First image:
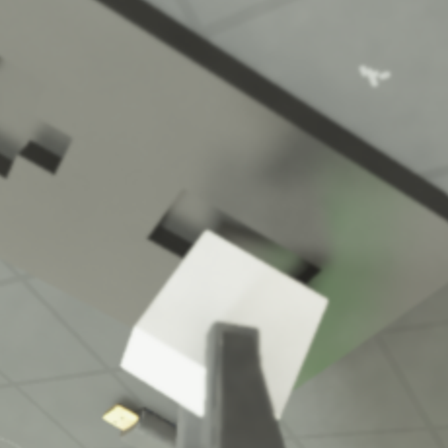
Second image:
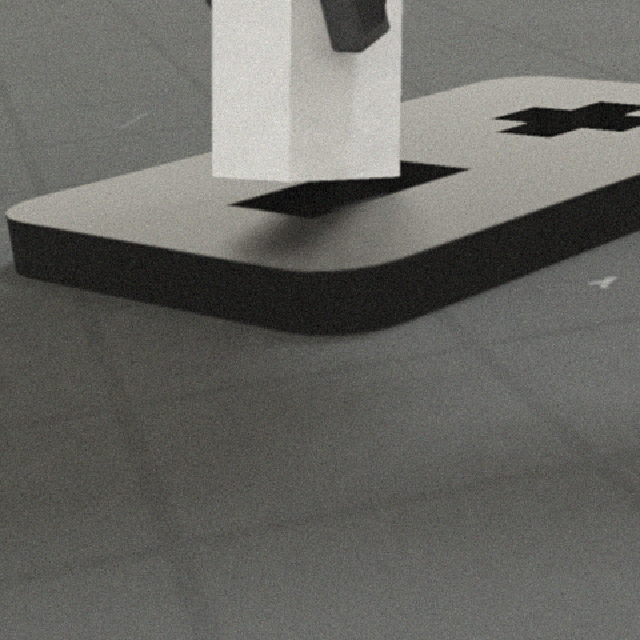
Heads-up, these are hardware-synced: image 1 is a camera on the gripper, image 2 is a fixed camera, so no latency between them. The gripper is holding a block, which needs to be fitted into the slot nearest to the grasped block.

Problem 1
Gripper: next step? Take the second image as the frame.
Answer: Tilt the block's back end 7 degrees to the left and 9 degrees toward the viewer, pivoting on its leading end. Roll it 12 degrees clockwise, as seen from its back end. Shift the block 5.3 mm to the right and 3.6 mm away from the viewer. Then push it straight in.
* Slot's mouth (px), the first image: [232, 254]
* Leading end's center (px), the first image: [255, 283]
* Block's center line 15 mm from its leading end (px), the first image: [221, 345]
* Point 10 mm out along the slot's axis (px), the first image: [219, 296]
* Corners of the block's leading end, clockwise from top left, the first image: [206, 230], [327, 300], [303, 335], [190, 269]
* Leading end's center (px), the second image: [309, 176]
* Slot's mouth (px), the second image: [352, 186]
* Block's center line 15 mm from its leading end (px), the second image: [310, 58]
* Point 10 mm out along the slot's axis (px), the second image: [344, 111]
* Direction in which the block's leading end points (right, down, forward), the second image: [-0.04, 0.99, 0.15]
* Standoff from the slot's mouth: 2.6 mm
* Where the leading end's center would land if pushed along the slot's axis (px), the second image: [311, 196]
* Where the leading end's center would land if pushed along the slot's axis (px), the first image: [258, 273]

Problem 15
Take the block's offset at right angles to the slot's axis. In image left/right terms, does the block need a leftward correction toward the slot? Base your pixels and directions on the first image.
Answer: Yes

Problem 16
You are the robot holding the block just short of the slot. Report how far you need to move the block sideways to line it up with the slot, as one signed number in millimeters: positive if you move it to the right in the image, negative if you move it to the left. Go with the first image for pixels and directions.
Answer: -5.6 mm
